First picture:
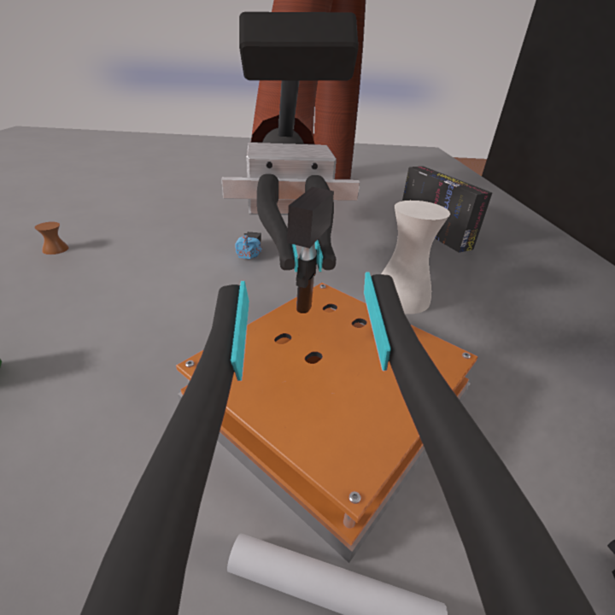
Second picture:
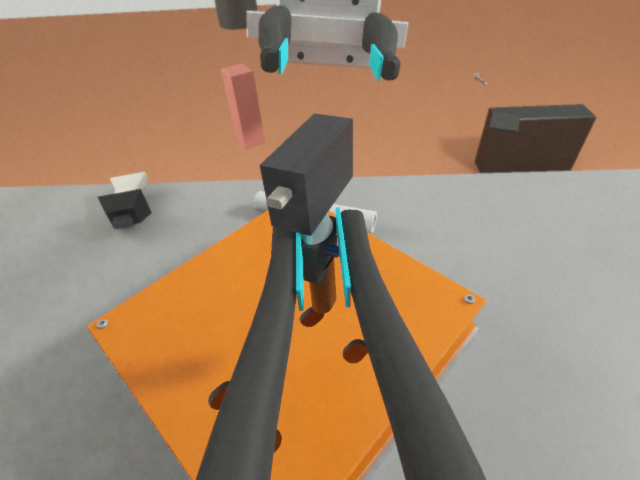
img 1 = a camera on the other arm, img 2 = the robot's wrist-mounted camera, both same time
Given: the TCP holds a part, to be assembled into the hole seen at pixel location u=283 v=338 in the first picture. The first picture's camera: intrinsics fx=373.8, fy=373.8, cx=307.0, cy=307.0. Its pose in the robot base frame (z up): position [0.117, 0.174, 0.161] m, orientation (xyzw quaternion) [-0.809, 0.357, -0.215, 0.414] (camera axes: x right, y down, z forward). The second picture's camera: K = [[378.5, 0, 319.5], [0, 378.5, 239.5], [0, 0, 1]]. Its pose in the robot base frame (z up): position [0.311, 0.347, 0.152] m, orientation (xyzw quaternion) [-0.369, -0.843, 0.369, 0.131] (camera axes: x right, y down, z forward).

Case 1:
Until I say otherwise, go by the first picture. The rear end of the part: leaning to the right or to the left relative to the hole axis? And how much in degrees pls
right, 0.9°
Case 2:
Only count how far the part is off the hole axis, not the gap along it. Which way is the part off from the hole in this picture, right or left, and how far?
Right, 11.7 mm
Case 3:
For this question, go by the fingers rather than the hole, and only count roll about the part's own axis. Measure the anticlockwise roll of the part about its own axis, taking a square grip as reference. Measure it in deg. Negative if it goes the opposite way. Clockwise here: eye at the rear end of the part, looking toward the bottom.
-27.7
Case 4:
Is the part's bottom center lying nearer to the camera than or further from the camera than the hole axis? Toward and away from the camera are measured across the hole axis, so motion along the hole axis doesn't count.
nearer
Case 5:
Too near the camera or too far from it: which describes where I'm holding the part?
Too near the camera.
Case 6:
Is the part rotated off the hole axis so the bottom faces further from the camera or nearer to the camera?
further
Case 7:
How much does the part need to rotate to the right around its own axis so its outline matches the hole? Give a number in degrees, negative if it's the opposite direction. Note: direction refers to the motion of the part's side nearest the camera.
-19.1
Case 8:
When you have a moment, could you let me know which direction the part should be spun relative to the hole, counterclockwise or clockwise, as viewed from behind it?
Clockwise
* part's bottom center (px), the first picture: (303, 308)
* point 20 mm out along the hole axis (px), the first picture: (283, 312)
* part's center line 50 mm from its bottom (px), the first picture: (310, 227)
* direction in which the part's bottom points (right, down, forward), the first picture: [-0.07, 0.80, 0.59]
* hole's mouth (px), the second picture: (355, 350)
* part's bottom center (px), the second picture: (324, 302)
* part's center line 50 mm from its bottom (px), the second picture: (314, 188)
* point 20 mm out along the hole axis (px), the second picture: (356, 322)
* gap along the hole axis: 26.4 mm
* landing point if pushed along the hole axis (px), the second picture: (327, 340)
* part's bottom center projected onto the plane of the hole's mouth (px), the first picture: (301, 343)
